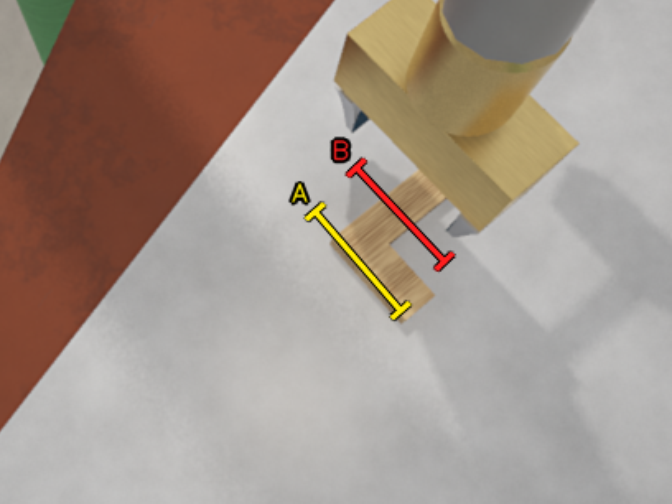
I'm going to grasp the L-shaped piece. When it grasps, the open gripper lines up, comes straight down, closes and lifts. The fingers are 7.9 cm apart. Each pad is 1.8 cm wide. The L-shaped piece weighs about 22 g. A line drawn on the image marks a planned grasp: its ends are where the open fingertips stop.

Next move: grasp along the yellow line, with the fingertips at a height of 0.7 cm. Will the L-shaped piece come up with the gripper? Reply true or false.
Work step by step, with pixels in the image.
Open fingertips: [315, 211] and [400, 310]
Way in: a finger hits the L-shaped piece at [398, 312].
Answer: false
